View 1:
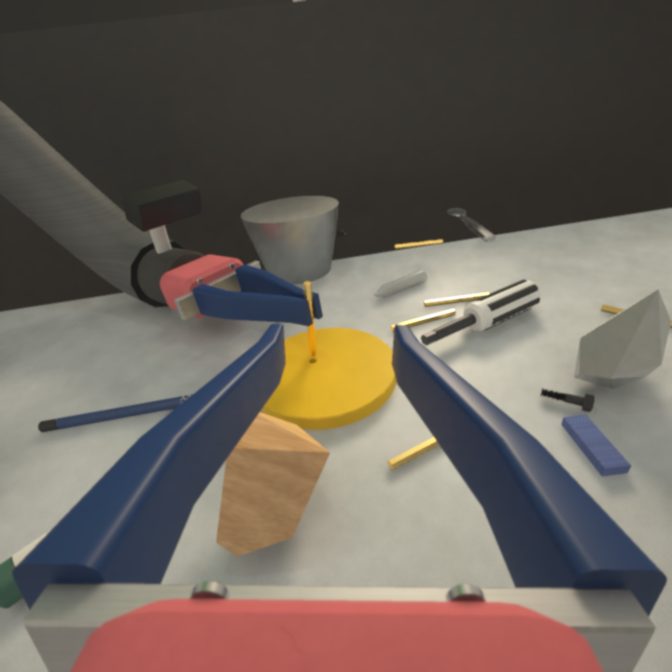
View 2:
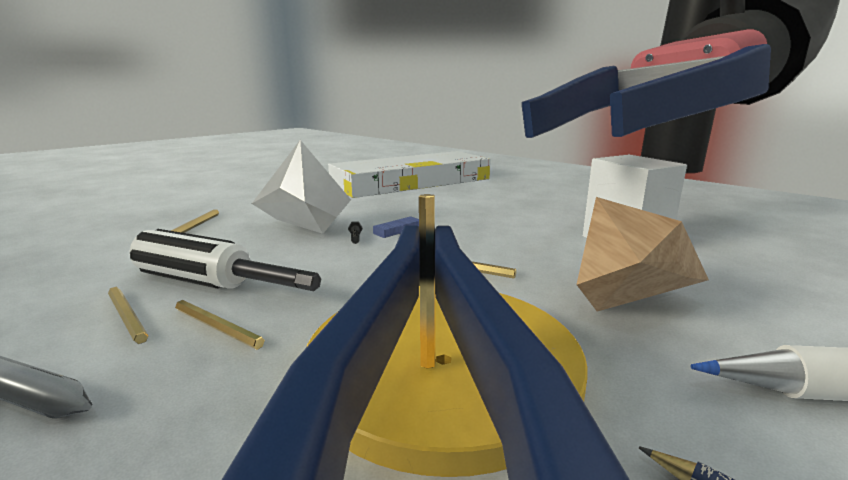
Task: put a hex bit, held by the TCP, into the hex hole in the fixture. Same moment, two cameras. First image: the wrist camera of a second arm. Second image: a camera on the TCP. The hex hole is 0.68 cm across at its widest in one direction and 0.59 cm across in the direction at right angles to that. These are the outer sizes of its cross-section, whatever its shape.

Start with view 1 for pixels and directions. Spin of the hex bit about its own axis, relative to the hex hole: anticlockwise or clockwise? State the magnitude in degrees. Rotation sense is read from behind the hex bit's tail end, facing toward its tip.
1° anticlockwise

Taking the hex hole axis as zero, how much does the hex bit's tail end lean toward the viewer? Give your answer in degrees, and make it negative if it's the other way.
4

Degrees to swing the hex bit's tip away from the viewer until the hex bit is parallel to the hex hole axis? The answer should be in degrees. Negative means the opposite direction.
-4

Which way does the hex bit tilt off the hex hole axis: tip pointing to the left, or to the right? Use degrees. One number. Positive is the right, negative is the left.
-4

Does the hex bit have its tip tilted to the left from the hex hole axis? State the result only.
yes

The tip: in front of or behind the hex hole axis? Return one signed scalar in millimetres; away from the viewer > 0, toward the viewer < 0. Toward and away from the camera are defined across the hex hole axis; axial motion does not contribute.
7.5

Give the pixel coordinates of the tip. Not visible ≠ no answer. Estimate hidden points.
(313,354)

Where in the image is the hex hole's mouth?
(313,361)

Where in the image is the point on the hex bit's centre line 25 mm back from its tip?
(310,327)

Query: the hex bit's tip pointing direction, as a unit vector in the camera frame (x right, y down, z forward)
[0.03, 0.81, 0.58]

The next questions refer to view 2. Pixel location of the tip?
(428,364)

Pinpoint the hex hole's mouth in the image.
(443,359)

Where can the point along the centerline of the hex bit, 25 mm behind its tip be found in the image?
(427,300)

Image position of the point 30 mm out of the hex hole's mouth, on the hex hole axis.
(444,287)

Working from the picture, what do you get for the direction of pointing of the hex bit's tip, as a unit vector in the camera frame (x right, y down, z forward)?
[0.01, 0.97, 0.25]

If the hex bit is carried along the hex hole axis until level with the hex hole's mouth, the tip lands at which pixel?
(428,367)

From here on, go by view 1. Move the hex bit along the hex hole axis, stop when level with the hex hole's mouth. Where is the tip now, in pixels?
(313,355)
